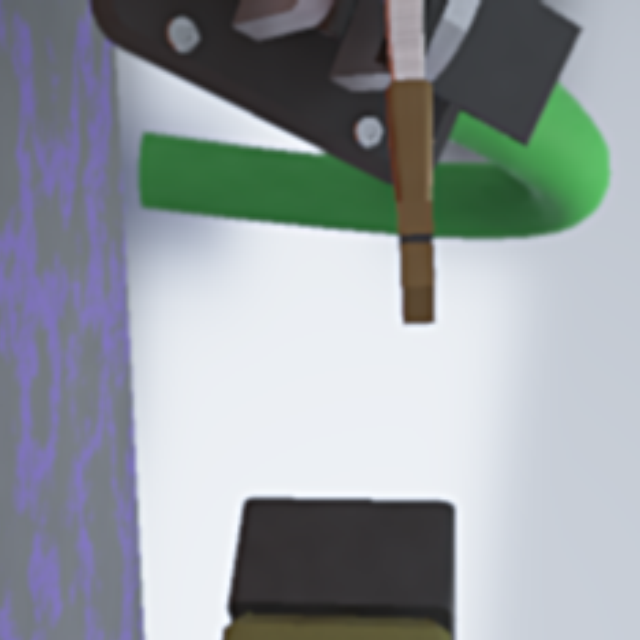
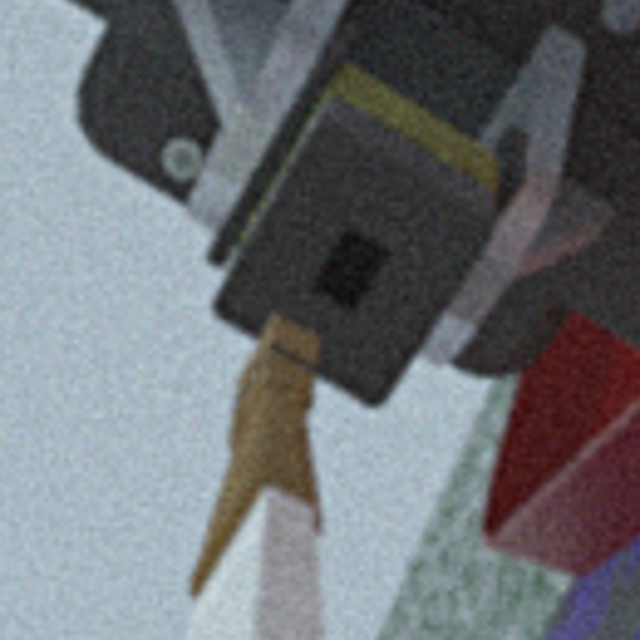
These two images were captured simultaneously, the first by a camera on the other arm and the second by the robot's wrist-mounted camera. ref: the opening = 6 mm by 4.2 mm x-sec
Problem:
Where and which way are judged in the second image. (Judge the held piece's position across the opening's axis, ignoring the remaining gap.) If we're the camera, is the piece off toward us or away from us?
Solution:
toward us

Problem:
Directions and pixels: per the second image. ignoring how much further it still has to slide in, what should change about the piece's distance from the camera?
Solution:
make it farther

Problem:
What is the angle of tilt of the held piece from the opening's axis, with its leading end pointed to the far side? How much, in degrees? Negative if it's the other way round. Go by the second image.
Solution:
-2

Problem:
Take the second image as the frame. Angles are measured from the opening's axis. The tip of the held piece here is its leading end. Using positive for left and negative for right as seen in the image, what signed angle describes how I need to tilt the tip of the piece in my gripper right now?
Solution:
-4°

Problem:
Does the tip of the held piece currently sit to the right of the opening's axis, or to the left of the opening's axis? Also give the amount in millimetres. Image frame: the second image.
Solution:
Left, 3 mm
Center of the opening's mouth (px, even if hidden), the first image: (357, 566)
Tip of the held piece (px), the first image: (418, 306)
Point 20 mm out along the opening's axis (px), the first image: (374, 386)
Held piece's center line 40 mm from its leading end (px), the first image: (407, 56)
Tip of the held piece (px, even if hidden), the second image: (278, 354)
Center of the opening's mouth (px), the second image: (350, 270)
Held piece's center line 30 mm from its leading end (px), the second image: (254, 566)
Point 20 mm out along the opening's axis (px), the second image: (329, 351)
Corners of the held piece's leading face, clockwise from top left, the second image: (276, 315), (314, 336), (281, 392), (243, 371)
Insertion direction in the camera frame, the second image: [0.11, -0.48, 0.87]
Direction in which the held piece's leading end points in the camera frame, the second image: [0.04, -0.54, 0.84]
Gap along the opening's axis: 29 mm
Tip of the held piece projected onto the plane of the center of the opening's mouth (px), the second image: (318, 235)
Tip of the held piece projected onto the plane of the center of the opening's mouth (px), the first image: (400, 559)
